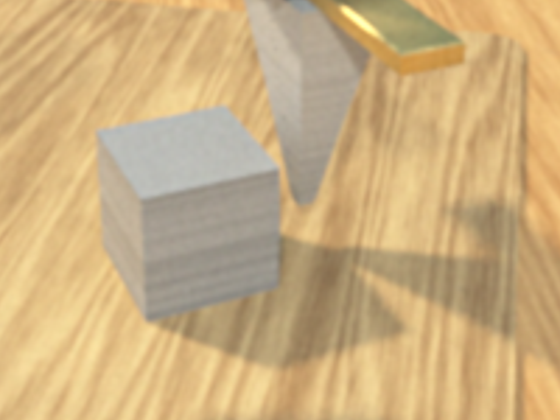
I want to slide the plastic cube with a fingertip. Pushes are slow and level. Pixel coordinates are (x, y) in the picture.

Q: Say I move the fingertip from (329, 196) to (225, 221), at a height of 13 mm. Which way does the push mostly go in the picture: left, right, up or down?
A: left

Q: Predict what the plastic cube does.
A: It slides along with almost no turn.
